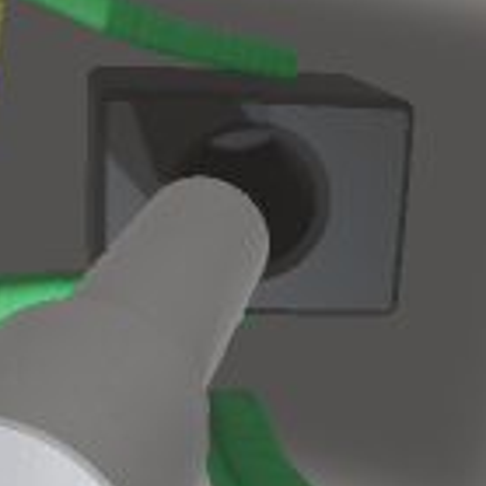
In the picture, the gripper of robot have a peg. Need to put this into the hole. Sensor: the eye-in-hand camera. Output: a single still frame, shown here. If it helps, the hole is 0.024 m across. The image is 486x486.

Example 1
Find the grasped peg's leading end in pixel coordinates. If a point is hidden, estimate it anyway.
(205, 238)
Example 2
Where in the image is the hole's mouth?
(250, 202)
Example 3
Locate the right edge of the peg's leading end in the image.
(262, 246)
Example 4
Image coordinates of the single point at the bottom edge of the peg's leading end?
(203, 291)
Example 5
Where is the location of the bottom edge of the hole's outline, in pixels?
(246, 270)
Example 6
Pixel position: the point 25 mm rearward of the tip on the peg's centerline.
(165, 298)
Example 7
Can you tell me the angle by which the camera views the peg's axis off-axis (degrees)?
22°
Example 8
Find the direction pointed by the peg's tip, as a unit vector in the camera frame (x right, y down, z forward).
[0.33, -0.48, 0.81]
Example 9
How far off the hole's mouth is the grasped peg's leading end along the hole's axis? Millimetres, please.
18.4 mm
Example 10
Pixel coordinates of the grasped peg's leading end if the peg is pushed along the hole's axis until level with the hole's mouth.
(190, 211)
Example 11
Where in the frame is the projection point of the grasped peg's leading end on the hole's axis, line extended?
(271, 228)
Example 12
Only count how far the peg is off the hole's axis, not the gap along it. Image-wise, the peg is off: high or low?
Low
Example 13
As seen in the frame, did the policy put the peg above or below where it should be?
Below
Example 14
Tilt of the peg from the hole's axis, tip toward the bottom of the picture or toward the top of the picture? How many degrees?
Up, 5°
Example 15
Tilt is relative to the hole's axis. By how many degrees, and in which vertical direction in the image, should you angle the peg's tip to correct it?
5° down
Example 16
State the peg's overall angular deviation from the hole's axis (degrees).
20°
